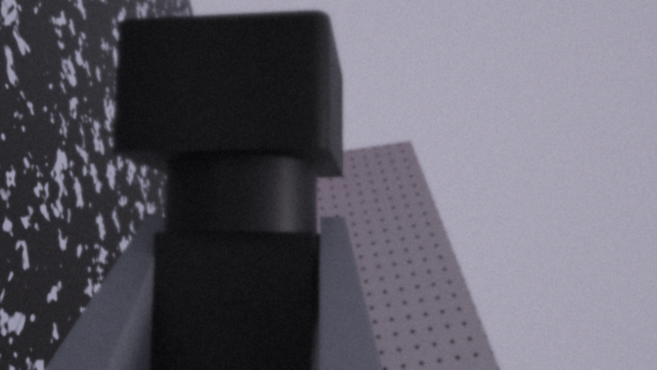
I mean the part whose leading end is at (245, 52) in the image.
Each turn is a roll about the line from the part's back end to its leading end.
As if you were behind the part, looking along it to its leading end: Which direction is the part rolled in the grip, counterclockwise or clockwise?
counterclockwise
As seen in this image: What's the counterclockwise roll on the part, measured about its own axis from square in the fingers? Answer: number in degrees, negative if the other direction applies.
6
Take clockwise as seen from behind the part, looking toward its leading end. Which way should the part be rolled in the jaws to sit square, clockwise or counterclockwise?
clockwise
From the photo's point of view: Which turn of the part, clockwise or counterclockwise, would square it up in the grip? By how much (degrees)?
clockwise, 6 deg
